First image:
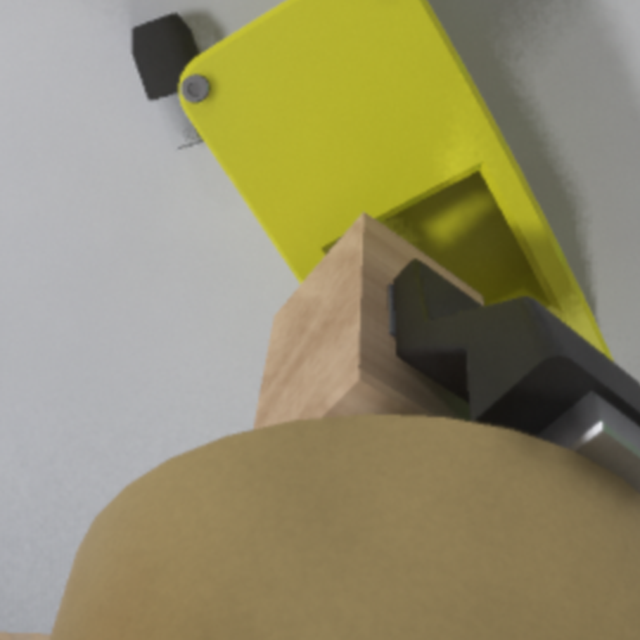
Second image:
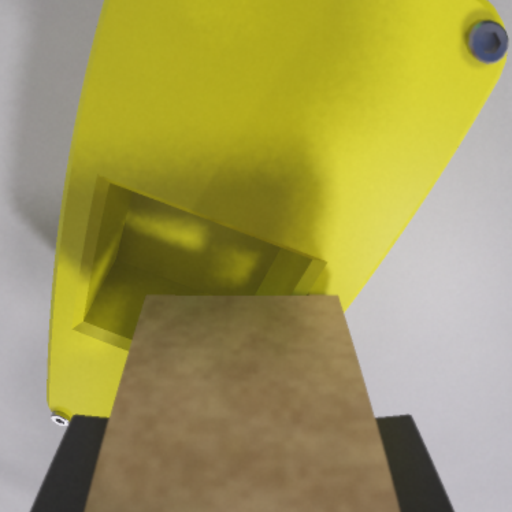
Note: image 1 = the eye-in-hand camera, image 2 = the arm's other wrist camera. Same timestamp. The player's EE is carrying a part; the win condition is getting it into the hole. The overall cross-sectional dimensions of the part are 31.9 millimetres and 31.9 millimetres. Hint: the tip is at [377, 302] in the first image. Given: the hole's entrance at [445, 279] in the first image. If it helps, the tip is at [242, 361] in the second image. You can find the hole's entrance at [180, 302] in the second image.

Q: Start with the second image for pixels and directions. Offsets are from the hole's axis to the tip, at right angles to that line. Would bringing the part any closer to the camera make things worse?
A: No
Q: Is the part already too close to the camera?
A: No
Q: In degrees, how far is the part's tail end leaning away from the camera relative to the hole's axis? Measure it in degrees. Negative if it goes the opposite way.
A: -8
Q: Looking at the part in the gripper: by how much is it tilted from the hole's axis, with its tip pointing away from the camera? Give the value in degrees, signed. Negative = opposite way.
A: +8
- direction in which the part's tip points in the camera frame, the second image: [0.00, -0.47, 0.88]
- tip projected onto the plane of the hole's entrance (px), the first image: [377, 293]
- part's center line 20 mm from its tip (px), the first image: [376, 358]
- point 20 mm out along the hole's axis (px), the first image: [450, 318]
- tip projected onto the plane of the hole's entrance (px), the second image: [244, 341]
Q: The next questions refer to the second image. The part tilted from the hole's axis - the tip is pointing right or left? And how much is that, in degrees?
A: 5° left
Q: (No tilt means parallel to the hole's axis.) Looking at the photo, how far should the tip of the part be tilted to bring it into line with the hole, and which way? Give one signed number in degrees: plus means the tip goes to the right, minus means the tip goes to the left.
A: 5°
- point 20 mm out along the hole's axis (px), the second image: [153, 389]
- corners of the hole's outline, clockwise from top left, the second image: [105, 187], [313, 266], [237, 382], [80, 327]
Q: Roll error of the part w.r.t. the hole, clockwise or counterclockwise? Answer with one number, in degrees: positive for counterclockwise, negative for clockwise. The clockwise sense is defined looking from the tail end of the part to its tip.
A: +21
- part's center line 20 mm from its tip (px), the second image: [242, 449]
